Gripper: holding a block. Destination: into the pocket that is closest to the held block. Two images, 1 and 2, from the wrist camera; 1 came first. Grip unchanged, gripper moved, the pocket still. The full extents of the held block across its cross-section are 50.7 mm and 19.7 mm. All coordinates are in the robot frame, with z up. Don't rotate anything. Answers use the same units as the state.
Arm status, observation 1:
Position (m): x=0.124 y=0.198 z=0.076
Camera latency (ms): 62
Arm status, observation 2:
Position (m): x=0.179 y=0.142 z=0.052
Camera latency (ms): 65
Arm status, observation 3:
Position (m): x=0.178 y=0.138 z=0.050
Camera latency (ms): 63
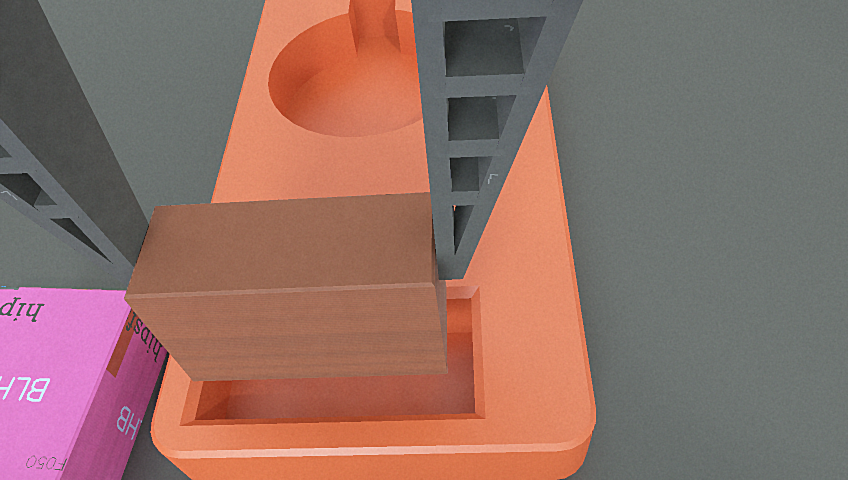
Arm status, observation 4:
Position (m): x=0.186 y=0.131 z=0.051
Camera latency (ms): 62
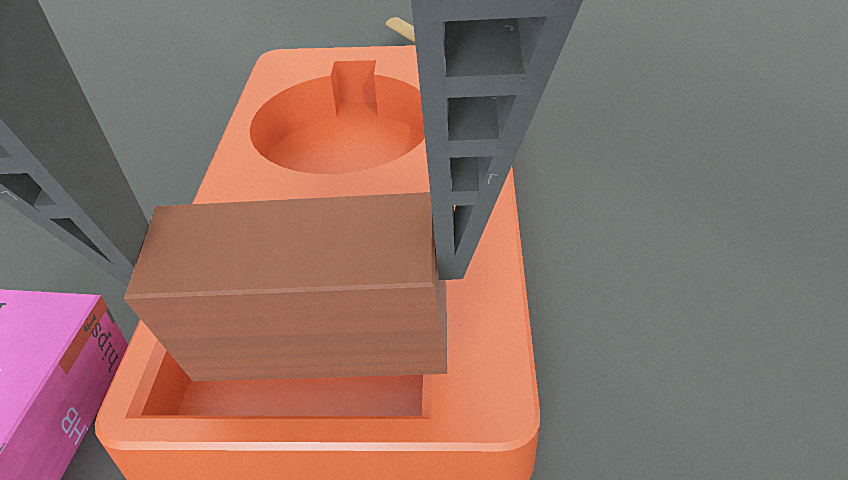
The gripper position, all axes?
x=0.186 y=0.131 z=0.051

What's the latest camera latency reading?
62 ms

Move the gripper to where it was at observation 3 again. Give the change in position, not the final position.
x=-0.008 y=0.007 z=-0.001
